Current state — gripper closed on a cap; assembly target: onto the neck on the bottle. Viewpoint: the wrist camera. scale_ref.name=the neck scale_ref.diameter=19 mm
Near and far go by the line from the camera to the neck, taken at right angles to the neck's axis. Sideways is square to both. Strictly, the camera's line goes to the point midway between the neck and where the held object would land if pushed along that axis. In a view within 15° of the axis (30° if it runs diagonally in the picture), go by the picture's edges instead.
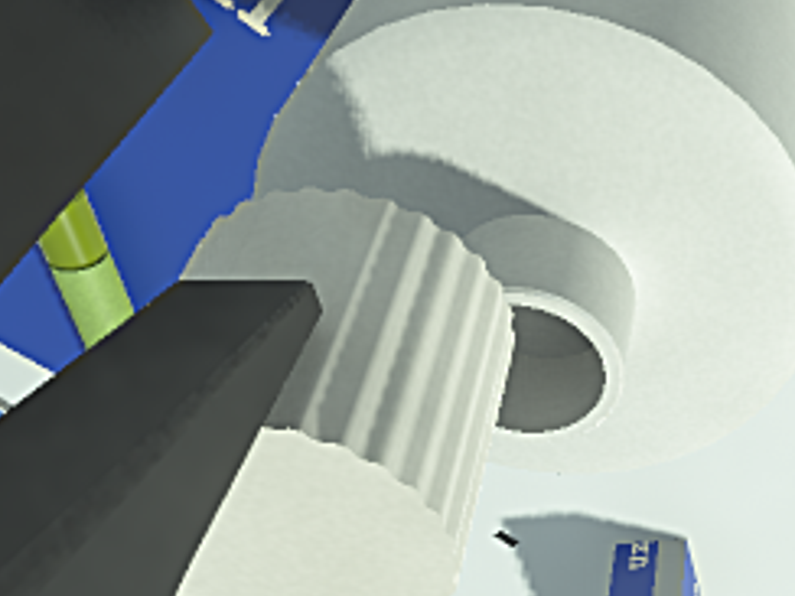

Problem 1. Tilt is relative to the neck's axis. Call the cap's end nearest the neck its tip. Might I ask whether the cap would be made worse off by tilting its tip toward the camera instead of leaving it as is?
Yes

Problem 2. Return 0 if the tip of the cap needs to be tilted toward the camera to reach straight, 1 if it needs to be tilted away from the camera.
1

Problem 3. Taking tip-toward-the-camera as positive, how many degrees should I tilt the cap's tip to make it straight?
-4 degrees

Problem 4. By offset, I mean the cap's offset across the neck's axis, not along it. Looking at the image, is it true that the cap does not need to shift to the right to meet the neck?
No

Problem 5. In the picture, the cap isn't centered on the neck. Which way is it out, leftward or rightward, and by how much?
Leftward, 14.7 mm

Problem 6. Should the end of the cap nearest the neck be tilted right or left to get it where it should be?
right

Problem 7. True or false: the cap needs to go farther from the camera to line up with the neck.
True
